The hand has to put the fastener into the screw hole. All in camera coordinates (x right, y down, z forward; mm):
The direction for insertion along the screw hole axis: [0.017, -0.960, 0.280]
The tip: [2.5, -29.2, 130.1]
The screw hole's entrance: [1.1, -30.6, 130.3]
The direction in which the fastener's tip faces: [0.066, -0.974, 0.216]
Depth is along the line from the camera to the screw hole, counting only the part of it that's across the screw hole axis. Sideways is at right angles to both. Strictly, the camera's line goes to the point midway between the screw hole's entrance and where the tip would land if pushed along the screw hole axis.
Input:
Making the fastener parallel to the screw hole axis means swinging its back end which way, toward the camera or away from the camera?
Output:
Toward

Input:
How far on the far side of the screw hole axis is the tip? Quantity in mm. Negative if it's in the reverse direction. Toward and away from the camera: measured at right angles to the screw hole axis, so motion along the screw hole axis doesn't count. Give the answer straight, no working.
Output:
0

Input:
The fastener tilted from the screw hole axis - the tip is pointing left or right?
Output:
Right

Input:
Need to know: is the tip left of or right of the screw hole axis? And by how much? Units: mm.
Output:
Right, 1 mm
